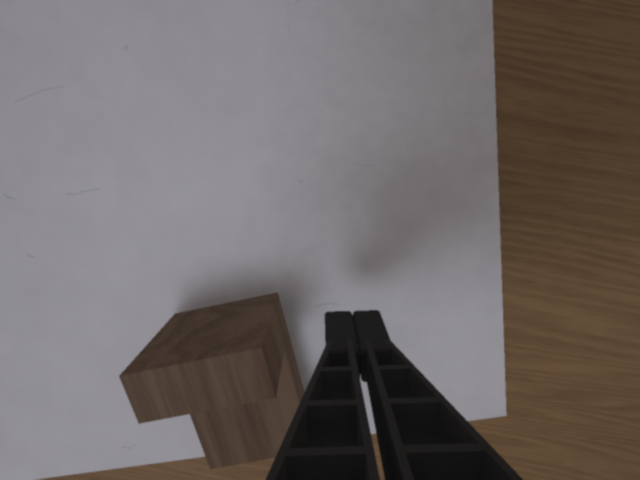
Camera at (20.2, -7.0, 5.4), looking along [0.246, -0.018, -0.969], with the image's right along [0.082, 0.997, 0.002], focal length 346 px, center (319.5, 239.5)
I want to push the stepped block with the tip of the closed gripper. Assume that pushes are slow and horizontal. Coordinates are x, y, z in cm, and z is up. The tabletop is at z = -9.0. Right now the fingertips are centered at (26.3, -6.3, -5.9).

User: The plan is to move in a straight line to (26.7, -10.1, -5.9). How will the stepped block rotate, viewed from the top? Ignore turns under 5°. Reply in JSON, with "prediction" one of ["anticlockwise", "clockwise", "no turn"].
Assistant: {"prediction": "anticlockwise"}

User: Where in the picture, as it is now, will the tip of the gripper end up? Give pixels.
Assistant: (249, 342)
